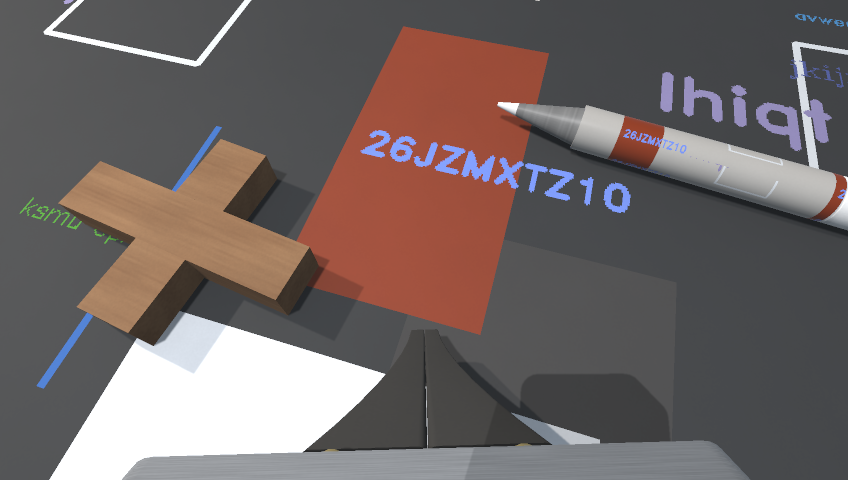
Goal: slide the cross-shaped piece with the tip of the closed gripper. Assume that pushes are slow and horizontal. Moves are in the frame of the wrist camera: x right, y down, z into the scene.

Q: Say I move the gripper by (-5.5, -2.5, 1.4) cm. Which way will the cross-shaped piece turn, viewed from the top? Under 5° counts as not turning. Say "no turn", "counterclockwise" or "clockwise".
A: no turn
